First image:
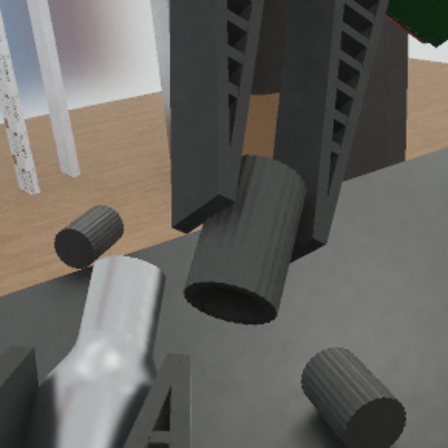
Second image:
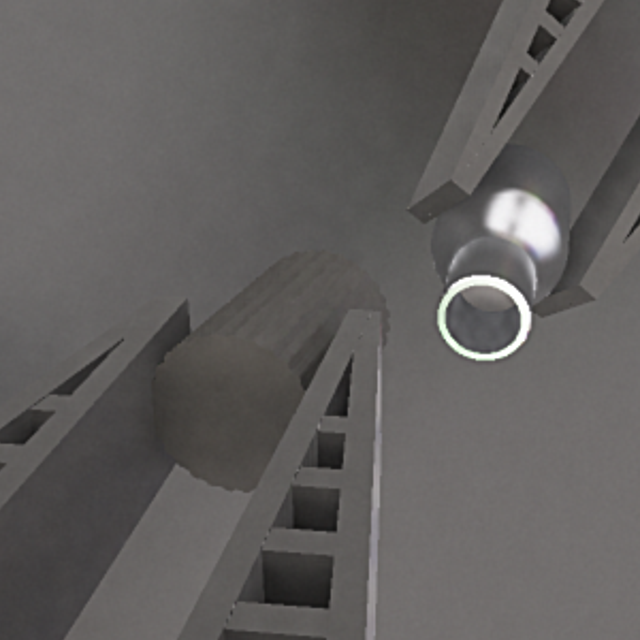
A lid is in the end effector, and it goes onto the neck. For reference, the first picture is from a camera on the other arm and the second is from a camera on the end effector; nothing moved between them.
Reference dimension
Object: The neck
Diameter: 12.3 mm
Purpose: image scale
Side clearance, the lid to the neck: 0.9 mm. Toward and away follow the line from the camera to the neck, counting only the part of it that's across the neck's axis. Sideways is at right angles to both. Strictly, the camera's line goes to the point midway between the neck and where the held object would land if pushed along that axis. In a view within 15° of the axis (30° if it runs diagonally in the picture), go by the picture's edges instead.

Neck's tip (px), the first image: (130, 272)
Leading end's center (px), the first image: (230, 304)
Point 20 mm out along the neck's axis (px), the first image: (149, 174)
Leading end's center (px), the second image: (321, 316)
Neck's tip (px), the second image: (483, 319)
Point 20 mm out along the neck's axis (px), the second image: (465, 400)
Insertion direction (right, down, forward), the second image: [0.06, -0.37, 0.93]
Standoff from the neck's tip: 0.12 cm
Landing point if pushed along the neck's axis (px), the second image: (324, 312)
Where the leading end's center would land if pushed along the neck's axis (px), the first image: (229, 310)

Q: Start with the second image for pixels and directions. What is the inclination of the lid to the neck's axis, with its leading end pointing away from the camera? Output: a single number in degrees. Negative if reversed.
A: 2

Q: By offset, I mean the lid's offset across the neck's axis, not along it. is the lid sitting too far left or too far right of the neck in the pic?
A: too far left

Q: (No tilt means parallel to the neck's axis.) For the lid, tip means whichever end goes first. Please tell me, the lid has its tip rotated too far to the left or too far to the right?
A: Too far to the right.

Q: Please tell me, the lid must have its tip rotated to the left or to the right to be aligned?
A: To the left.
